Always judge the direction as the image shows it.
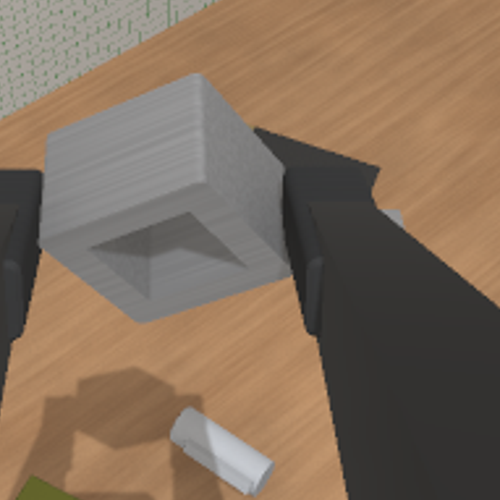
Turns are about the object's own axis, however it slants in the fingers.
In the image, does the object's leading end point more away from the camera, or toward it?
Away
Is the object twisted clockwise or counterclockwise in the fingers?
Counterclockwise
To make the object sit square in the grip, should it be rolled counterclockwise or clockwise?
Clockwise
